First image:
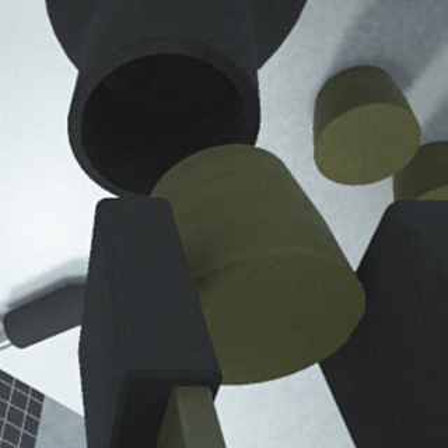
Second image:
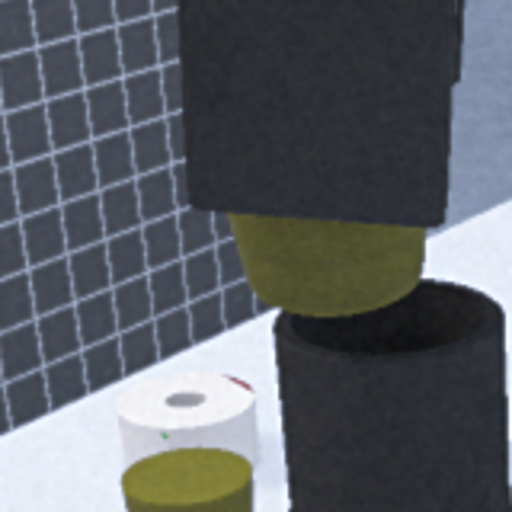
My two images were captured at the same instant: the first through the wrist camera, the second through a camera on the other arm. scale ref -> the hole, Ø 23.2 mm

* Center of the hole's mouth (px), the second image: (389, 316)
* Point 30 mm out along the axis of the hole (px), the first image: (147, 276)
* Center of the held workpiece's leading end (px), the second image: (336, 269)

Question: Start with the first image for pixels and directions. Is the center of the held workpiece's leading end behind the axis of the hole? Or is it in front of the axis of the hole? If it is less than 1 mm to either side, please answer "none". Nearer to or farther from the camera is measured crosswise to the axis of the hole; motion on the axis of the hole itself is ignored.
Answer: Behind

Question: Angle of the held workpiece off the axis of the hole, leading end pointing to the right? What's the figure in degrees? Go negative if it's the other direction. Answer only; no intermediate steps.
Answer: -11

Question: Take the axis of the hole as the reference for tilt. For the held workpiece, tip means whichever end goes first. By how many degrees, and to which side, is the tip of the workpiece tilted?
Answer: 11° to the left
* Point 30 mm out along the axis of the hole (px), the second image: (372, 60)
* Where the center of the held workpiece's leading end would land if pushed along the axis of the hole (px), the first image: (217, 165)
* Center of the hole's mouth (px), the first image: (160, 131)
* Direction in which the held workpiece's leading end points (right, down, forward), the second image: [0.00, 0.78, 0.63]
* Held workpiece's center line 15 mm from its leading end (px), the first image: (241, 282)
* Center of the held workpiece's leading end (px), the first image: (218, 204)
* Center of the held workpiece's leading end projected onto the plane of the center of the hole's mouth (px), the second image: (342, 347)

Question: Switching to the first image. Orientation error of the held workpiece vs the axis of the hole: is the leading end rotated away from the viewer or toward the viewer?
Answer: Toward
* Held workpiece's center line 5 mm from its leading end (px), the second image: (331, 229)

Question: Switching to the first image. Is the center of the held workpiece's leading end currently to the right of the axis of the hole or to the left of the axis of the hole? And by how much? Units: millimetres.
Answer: 8.2 mm right

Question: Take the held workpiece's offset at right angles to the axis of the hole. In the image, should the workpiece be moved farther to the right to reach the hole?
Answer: No

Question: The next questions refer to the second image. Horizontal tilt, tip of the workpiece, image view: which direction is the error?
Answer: Right

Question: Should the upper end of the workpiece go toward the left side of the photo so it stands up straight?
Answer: No
